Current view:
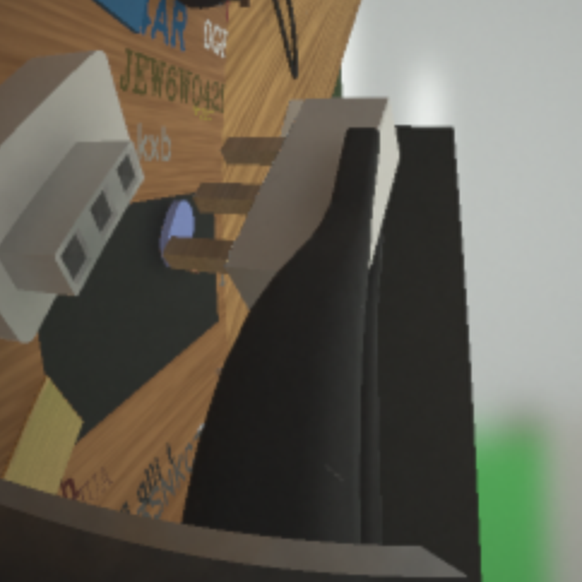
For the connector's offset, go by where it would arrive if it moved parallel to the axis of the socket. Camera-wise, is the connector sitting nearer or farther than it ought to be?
nearer
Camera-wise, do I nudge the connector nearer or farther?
farther
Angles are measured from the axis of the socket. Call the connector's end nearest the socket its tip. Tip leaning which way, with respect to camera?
Away from the camera.
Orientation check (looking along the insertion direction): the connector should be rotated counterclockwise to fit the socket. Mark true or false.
False
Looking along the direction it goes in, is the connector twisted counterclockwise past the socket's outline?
Yes.
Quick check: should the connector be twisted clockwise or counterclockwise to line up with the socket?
clockwise
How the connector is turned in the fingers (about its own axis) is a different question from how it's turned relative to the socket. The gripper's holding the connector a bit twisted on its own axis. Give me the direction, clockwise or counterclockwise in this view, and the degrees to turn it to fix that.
Clockwise, 6.9°
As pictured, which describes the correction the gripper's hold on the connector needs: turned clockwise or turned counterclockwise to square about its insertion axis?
It needs to be turned clockwise.
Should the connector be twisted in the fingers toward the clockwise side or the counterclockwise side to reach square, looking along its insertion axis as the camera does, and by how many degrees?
the clockwise side, 6.9 degrees
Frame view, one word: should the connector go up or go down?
down
